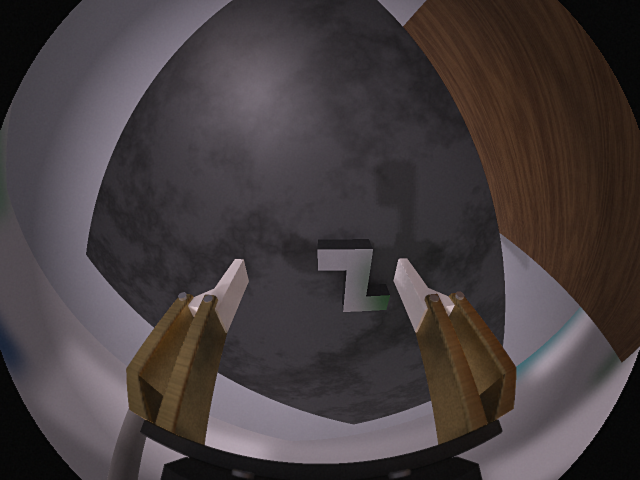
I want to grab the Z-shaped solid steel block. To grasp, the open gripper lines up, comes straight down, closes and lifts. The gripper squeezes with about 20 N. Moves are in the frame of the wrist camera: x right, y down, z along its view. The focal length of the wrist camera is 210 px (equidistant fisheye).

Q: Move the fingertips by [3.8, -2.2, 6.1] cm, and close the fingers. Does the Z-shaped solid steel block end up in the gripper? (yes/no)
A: no

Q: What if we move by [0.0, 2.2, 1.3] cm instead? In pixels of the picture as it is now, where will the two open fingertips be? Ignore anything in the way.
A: [254, 299] and [387, 299]

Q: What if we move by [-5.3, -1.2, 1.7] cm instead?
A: [190, 249] and [309, 250]

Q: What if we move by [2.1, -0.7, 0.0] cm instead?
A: [279, 260] and [425, 258]

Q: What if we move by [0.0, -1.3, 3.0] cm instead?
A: [259, 247] and [382, 247]

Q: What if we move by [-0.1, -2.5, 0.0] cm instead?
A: [243, 230] and [394, 229]

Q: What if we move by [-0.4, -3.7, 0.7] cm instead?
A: [244, 211] and [387, 210]

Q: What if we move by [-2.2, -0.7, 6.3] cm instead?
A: [247, 253] and [347, 253]
